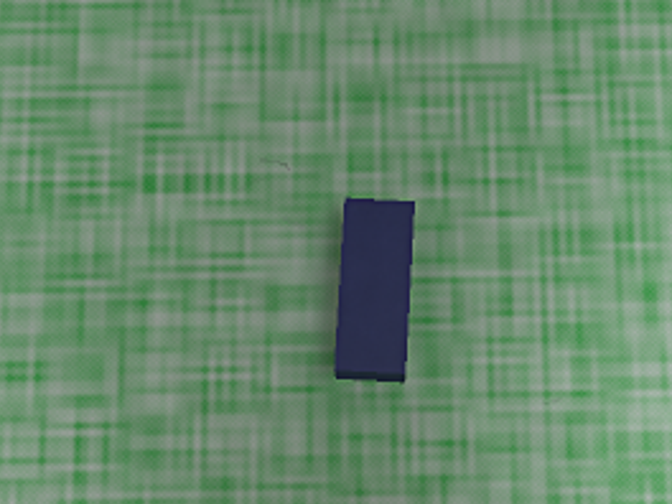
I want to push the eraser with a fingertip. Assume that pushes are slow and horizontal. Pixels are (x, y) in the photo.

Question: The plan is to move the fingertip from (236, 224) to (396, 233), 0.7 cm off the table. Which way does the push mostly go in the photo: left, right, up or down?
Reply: right

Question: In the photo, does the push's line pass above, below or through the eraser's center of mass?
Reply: Above it

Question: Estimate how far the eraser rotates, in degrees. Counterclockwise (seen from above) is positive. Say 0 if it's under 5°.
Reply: -39
